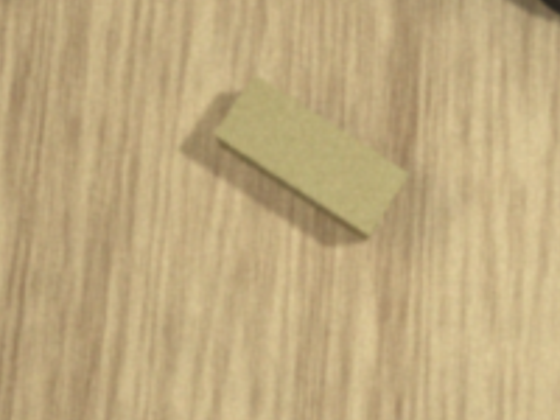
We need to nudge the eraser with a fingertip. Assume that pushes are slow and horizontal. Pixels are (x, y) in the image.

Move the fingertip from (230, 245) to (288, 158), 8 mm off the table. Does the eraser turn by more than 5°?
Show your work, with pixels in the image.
In the image, it goes mostly up.
The center of mass is at (311, 159).
The push's line passes left of the center of mass.
Pushing up, left of the center of mass, turns it clockwise.
Answer: Yes
